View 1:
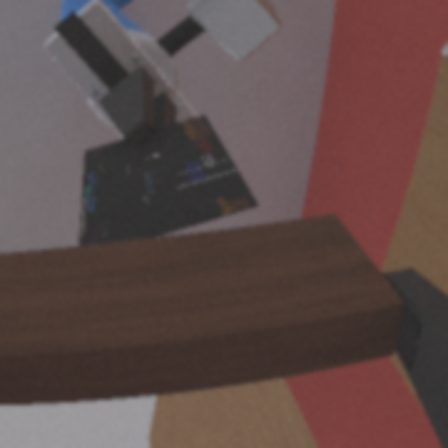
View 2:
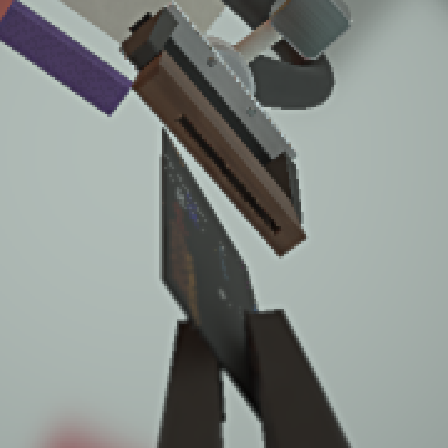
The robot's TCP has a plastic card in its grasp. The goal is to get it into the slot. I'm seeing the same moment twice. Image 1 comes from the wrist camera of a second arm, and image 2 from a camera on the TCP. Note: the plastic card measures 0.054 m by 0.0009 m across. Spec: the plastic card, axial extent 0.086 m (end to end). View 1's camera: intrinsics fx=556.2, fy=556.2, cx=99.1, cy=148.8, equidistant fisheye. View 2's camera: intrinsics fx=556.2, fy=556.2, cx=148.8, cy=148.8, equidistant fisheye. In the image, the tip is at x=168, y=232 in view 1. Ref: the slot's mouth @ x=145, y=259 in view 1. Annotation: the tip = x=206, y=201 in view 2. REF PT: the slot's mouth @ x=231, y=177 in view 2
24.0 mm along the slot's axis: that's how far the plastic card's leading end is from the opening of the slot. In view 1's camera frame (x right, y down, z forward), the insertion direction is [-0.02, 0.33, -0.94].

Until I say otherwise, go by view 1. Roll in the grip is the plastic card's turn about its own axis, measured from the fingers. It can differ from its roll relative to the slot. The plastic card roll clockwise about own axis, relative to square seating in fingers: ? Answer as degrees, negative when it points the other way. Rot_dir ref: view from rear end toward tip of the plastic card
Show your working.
Across its tip, its midline runs from x=82, y=256 to x=254, y=206
Square in the fingers, that would run from x=100, y=282 to x=240, y=178
So it's rolled about 23° anticlockwise
=> -23
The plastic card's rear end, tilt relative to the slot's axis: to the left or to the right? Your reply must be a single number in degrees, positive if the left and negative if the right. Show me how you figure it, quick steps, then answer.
Tip at x=168, y=232
50 mm back along its center line: x=152, y=165
If it were straight, that would be at x=155, y=168
The difference has a component of 2.4 px to the left
At about 2.73 px/mm, that's 2.4 / 2.73 = 0.9 mm
Its rear end leans asin(0.9 / 50) = 1° that way, so its tip points to the right
=> 1
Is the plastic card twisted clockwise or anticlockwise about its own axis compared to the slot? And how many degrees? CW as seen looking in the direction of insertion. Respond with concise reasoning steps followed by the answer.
Across its tip, its midline runs from x=82, y=256 to x=254, y=206
Matched to the slot, that would run from x=78, y=243 to x=255, y=220
So it's rolled about 10° clockwise
=> clockwise, 10 degrees
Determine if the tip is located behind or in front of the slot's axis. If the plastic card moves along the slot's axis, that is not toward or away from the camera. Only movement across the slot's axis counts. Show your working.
View 1: tip at x=168, y=232, slot at x=145, y=259
View 2: tip at x=206, y=201, slot at x=231, y=177
Let g be the gap along the axis, d the offset away from view 1's camera, and s the offset to the right in view 1
s ≈ 6.8 mm
In view 1 it looks 6.7 mm out along the axis: 0.51 g - 0.86 d + 0.04 s = 6.7
In view 2 it looks 5.3 mm out along the axis: 0.36 g + 0.36 d - 0.86 s = 5.3
Solving: g = 24.1 mm, d = 6.8 mm
=> behind
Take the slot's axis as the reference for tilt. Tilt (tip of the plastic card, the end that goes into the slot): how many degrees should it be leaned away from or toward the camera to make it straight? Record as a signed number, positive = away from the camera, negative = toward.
-2°
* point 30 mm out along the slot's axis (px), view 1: x=140, y=206
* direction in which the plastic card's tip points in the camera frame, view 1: [0.00, 0.36, -0.93]
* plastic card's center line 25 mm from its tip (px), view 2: x=213, y=236
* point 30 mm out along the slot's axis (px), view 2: x=239, y=212
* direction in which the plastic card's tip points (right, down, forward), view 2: [0.02, -0.30, 0.95]
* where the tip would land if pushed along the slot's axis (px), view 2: x=203, y=174
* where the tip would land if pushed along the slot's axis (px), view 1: x=177, y=278
